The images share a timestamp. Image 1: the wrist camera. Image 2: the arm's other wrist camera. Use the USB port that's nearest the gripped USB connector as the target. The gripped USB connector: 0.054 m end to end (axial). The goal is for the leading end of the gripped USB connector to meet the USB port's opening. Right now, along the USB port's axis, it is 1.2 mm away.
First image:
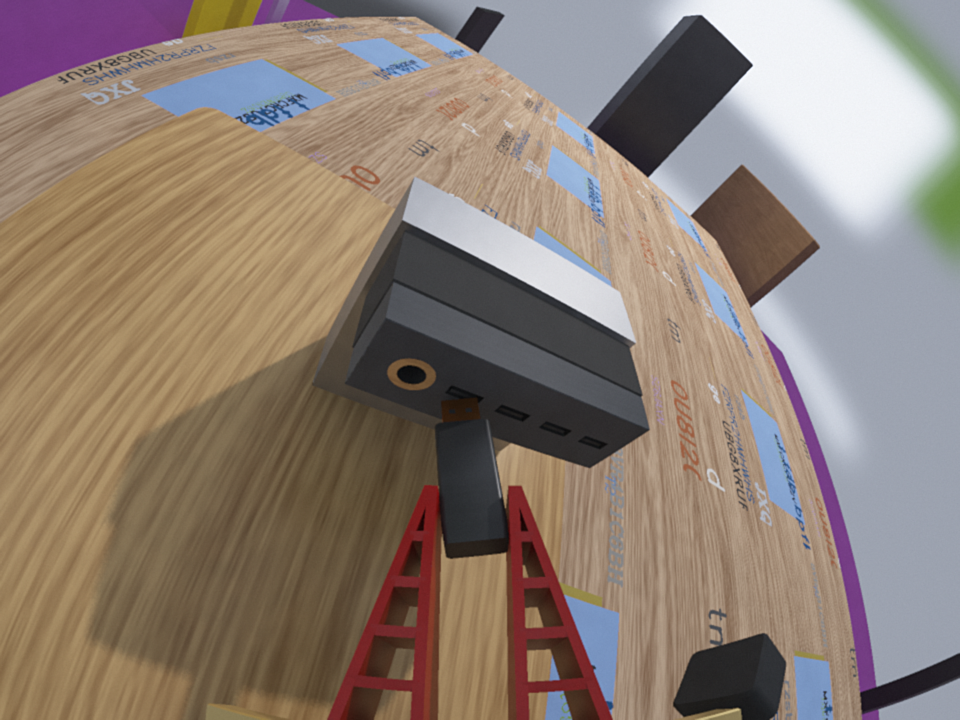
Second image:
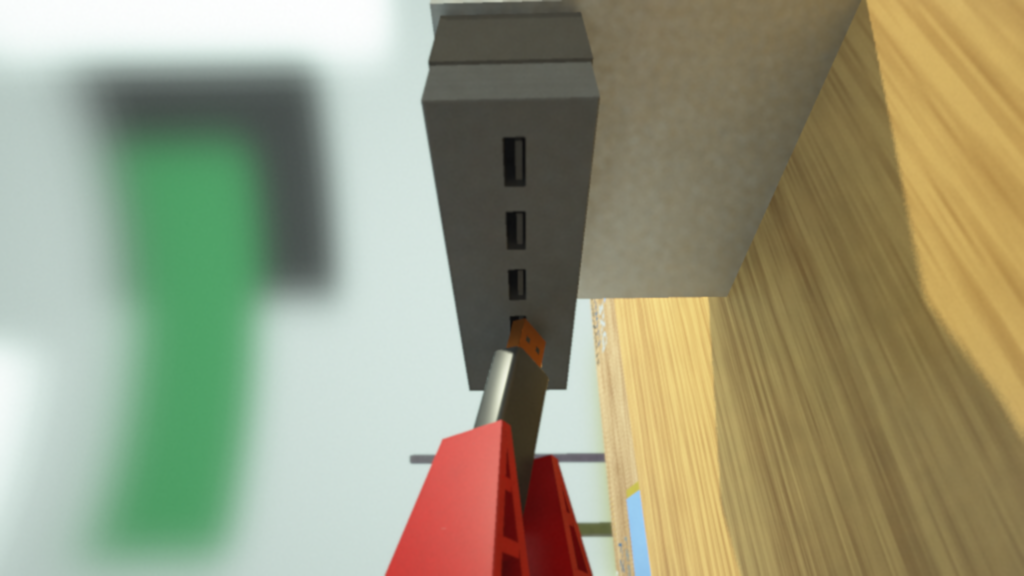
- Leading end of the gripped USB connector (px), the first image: (459, 403)
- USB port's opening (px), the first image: (464, 395)
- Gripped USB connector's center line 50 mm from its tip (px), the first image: (475, 536)
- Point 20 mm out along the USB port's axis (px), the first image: (463, 448)
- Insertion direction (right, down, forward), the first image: [0.00, -0.74, 0.68]
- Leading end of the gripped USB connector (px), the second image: (529, 331)
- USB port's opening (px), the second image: (518, 328)
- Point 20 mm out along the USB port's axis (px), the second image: (518, 386)
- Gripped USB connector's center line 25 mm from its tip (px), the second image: (513, 404)
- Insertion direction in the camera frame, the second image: [0.00, -0.74, 0.68]
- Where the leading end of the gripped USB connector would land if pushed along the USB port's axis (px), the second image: (529, 328)
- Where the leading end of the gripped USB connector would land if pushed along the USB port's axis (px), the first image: (459, 400)
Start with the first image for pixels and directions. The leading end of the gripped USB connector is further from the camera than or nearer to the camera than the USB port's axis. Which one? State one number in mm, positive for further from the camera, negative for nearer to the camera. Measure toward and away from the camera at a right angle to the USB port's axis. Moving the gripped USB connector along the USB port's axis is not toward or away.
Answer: +3
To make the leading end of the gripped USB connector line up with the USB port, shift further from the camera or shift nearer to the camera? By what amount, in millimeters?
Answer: Nearer, 3 mm
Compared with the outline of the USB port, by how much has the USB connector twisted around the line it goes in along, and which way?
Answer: Anticlockwise, 32°.
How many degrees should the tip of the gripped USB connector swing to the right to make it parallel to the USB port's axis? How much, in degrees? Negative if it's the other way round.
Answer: +6
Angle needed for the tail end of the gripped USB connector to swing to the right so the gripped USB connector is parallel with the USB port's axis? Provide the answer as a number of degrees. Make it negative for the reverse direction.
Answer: -6
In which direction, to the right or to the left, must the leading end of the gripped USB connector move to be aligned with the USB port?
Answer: Right
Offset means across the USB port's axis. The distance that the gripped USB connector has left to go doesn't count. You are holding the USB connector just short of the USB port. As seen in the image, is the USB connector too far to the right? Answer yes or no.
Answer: No
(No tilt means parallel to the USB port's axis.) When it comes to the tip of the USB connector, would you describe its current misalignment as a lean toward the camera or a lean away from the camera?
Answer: Away
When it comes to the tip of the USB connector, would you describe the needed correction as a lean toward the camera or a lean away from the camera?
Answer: Toward
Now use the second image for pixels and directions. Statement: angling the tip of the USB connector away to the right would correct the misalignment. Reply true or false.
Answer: false
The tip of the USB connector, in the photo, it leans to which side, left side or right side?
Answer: right
